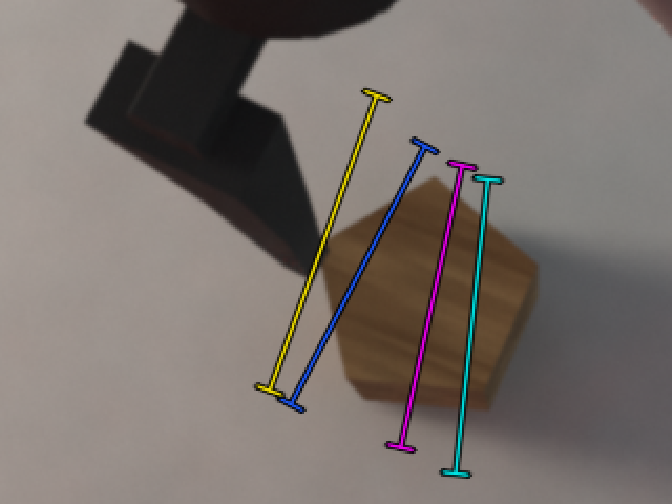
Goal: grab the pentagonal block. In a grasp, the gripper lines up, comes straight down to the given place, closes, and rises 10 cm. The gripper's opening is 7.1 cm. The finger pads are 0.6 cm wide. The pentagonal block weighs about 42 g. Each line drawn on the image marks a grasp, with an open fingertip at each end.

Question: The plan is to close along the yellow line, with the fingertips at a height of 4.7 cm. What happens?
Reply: The fingers miss it, and close on air.
